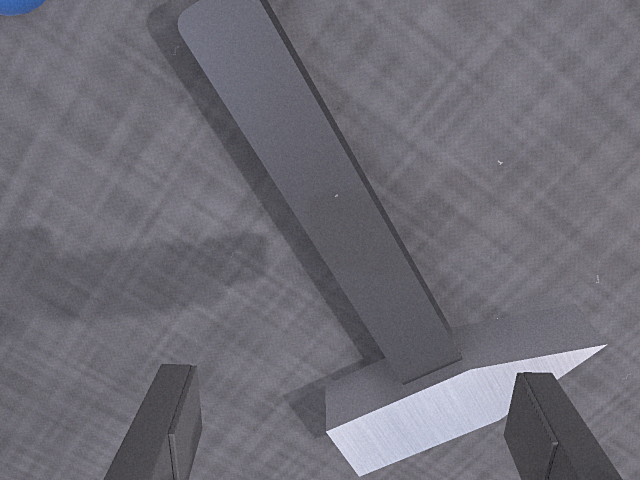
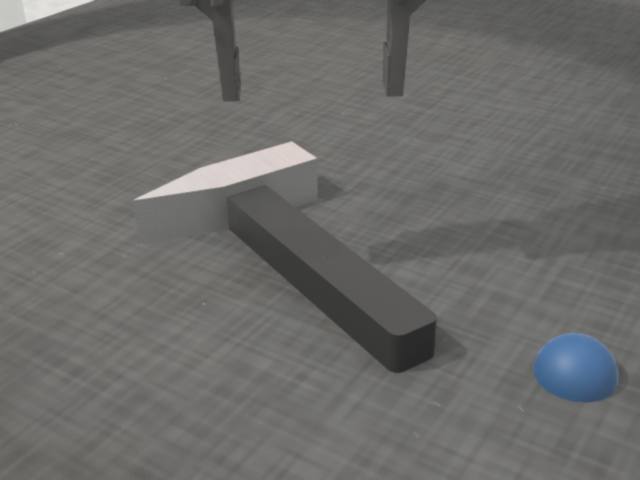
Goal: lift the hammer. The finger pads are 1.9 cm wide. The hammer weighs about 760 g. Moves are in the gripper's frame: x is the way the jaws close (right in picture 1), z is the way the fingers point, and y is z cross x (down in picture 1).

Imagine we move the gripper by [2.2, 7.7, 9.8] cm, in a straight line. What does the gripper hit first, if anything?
The hammer
